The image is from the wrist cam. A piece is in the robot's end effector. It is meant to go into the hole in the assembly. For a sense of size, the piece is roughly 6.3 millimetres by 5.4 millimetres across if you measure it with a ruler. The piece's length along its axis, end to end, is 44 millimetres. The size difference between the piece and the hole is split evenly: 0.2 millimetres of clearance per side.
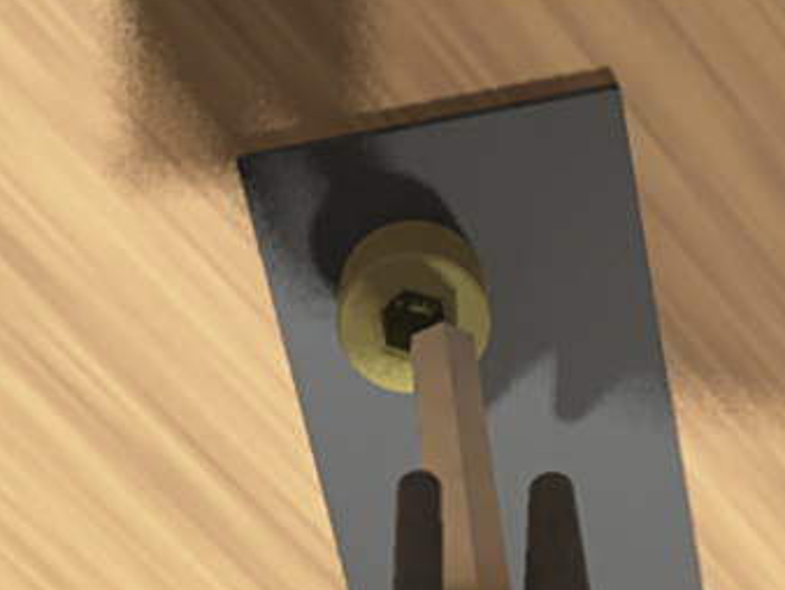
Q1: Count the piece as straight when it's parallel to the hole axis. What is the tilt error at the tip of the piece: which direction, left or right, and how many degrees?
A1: Left, 4.4°
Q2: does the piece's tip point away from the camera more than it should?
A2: no
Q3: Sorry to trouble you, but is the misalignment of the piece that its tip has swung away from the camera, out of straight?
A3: No
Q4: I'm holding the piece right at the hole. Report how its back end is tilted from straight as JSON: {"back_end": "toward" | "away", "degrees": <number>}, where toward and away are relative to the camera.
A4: {"back_end": "away", "degrees": 16.1}
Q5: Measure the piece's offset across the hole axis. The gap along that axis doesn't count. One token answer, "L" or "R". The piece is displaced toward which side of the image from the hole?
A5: R
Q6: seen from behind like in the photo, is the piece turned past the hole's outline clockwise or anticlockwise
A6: clockwise
